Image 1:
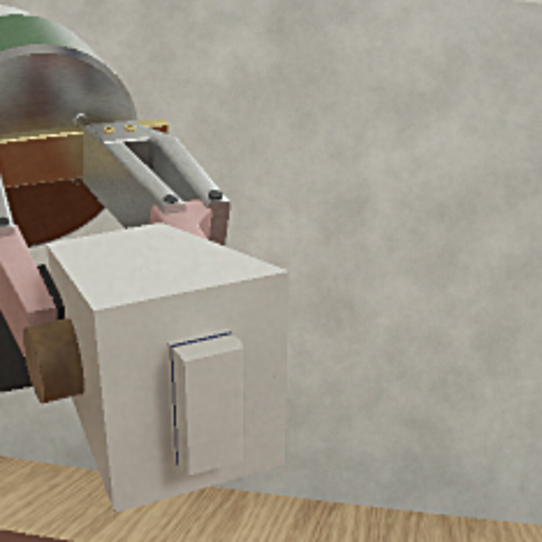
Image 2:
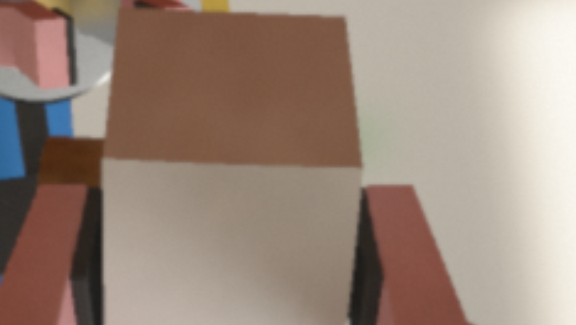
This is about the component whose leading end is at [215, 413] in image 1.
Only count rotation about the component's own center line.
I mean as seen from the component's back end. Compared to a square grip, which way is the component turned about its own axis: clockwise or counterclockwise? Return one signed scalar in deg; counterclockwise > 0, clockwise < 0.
-2
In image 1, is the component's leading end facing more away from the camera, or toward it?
Toward
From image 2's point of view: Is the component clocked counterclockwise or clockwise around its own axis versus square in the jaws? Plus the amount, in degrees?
Clockwise, 2 deg
